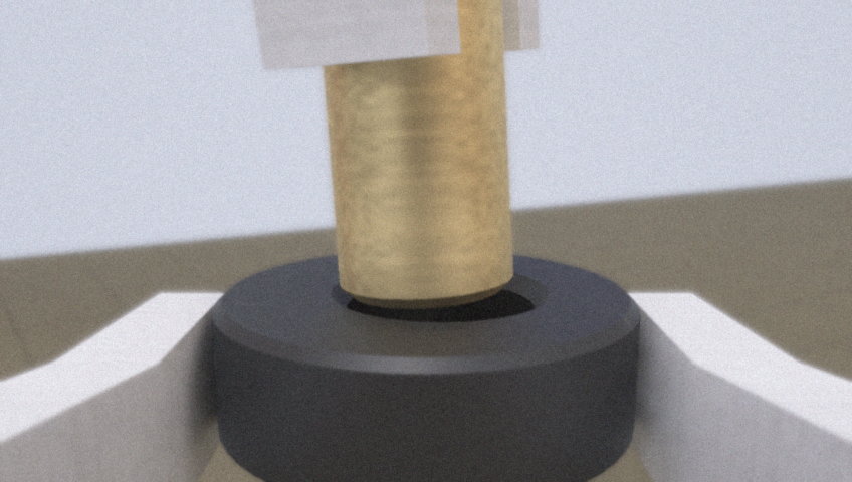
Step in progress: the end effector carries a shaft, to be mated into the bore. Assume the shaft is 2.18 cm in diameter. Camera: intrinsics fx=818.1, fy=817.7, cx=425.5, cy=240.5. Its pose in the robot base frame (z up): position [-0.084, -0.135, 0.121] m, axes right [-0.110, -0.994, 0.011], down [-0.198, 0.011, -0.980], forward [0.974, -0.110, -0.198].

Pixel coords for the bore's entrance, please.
(440, 290)
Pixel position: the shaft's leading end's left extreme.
(353, 292)
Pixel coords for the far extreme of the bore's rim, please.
(439, 268)
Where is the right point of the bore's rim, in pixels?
(534, 290)
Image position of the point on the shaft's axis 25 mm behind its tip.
(415, 88)
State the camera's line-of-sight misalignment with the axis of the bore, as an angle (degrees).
75 degrees
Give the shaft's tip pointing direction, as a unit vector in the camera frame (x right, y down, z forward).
[0.06, 0.98, 0.18]
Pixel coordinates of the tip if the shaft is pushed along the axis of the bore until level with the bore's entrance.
(427, 293)
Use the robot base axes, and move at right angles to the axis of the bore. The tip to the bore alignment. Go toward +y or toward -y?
-y
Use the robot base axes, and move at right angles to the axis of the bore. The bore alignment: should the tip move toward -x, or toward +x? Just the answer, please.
+x
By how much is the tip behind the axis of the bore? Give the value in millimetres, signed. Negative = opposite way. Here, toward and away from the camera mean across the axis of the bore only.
-1.7
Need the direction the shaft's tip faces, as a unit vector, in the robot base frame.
[-0.02, -0.07, -1.00]
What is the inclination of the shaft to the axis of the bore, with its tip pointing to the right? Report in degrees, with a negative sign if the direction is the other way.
+3
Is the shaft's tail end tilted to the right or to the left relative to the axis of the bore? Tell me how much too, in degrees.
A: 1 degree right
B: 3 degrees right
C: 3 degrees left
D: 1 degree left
C
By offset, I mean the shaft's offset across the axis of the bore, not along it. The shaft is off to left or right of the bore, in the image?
Left
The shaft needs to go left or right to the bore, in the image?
Right
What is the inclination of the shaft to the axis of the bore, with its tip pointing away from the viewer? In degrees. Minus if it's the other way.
-1
